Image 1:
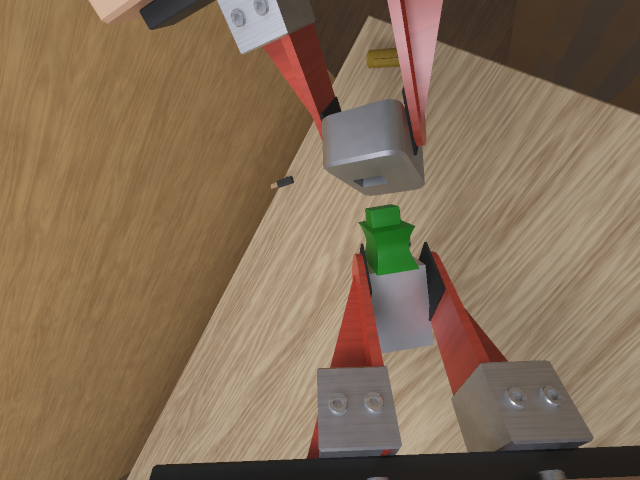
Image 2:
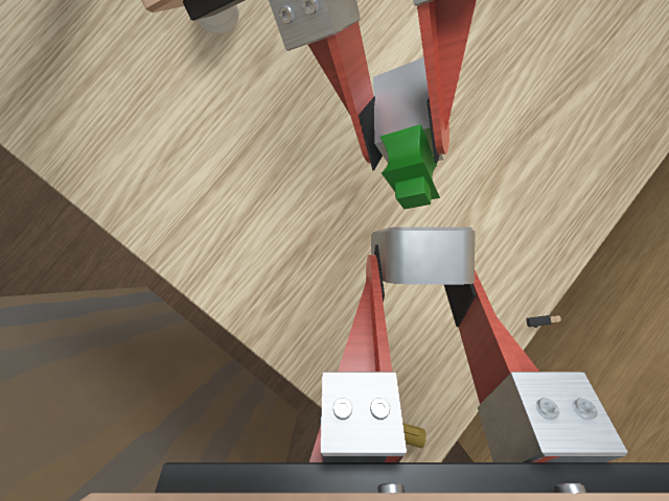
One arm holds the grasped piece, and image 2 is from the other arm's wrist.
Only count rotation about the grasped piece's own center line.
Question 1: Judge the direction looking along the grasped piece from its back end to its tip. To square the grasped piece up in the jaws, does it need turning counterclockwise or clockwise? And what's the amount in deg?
counterclockwise, 1 deg

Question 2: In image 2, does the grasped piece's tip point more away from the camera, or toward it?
toward
